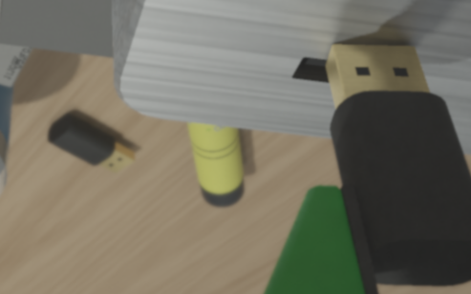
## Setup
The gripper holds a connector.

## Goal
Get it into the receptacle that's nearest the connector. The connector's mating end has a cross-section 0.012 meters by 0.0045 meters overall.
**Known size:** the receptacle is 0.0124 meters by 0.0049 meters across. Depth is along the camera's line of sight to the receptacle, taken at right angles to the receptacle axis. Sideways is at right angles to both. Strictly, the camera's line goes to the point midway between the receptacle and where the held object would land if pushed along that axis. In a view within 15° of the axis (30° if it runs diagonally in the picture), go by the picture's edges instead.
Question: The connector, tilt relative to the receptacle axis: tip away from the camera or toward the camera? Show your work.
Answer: Tip at (369, 55)
30 mm back along its center line: (416, 222)
If it were straight, that would be at (417, 231)
The difference has a component of 8.0 px toward the camera
At about 3.96 px/mm, that's 8.0 / 3.96 = 2.0 mm
Its rear end leans asin(2.0 / 30) = 4° that way, so its tip points away from the camera
Answer: Away

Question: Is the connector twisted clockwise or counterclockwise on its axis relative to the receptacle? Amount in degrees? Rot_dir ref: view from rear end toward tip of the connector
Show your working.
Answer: Across its tip, its midline runs from (328, 54) to (410, 56)
Matched to the receptacle, that would run from (330, 49) to (407, 61)
So it's rolled about 10° counterclockwise
Answer: Counterclockwise, 10°

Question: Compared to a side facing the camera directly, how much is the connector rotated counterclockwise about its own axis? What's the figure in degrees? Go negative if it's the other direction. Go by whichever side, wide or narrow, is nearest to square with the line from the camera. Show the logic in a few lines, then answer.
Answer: Across its tip, its midline runs from (328, 54) to (410, 56)
Square to the camera, that would run from (328, 67) to (412, 43)
So it's rolled about 26° clockwise
Answer: -26

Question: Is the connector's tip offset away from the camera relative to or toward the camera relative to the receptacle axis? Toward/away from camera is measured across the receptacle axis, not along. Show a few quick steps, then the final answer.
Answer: Tip at (369, 55), receptacle at (335, 72)
Gap along the axis ≈ 0.4 mm
Pushed straight in, it lands at (368, 53)
Its miss has a component of 9.8 px toward the camera
Scale that way ≈ 4.36 px/mm
Offset = 9.8 / 4.36 = 2.2 mm
Answer: Toward

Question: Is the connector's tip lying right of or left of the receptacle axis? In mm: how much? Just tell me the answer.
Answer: Right, 5.2 mm

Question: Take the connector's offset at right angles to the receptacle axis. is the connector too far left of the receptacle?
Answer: no

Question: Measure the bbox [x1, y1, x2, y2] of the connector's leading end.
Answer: [324, 43, 415, 67]

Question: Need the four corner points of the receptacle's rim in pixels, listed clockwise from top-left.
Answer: (303, 56), (381, 66), (366, 87), (290, 78)

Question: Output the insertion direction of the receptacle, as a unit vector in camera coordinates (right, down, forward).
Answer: [0.00, -0.81, 0.59]

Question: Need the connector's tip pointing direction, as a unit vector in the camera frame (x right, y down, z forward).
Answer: [0.03, -0.77, 0.64]

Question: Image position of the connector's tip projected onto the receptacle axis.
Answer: (336, 74)
